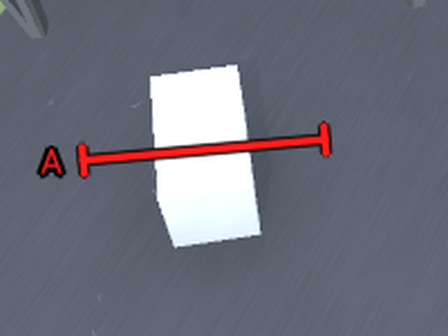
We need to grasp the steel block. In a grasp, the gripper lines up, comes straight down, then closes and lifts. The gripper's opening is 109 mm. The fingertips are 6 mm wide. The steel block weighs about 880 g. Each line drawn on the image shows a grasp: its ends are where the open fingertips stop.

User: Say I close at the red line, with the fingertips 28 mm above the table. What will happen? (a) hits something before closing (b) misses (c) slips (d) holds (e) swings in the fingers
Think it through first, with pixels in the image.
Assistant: Open fingertips: (83, 160) and (325, 139)
Way in: clear.
The fingers overlap it by 17 mm from their tips.
Width at the pads: 39 mm
Once gripped, the pads press on it head-on.
Weight: about 880 g
Center of mass: (205, 156), 2 mm horizontally from the middle of where it's gripped
The pads can hold that.
Answer: d
